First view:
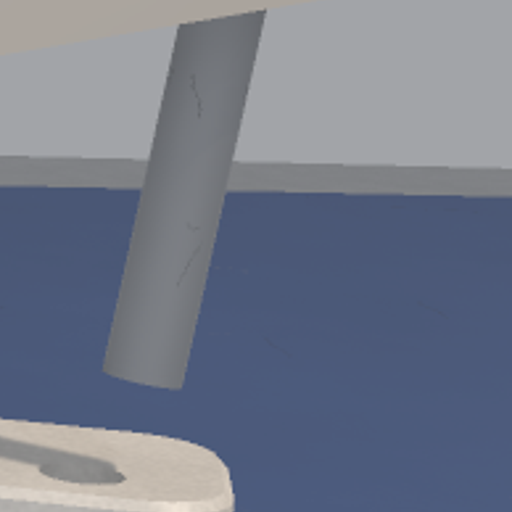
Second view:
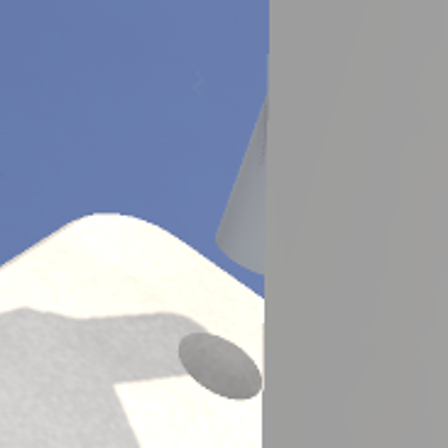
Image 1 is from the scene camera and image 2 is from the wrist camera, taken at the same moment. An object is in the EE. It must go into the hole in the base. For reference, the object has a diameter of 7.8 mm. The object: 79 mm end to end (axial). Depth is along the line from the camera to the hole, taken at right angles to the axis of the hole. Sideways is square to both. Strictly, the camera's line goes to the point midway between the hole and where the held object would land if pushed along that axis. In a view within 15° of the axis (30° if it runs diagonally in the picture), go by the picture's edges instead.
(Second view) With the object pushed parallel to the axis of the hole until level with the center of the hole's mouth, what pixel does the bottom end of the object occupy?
[221, 329]
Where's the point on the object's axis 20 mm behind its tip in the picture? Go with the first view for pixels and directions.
[186, 177]
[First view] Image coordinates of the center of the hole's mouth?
[82, 473]
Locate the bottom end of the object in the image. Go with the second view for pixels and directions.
[253, 253]
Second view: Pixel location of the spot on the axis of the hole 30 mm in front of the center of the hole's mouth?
[331, 103]
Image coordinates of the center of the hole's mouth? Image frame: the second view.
[220, 365]
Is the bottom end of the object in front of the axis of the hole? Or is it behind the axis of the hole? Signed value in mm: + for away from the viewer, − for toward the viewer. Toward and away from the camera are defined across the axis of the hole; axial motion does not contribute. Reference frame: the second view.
5.3
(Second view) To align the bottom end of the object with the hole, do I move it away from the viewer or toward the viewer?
toward
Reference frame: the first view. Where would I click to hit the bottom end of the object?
[142, 378]
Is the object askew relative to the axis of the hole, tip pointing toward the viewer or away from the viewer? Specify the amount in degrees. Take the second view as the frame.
7° toward
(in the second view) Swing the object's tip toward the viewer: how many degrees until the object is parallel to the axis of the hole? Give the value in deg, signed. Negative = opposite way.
-7
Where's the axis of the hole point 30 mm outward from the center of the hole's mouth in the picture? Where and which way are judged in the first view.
[113, 169]
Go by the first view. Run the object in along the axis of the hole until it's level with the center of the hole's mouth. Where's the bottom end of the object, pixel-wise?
[132, 473]
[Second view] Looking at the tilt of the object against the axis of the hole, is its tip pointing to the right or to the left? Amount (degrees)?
3° right
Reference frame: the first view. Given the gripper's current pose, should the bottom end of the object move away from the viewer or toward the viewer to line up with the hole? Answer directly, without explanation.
toward
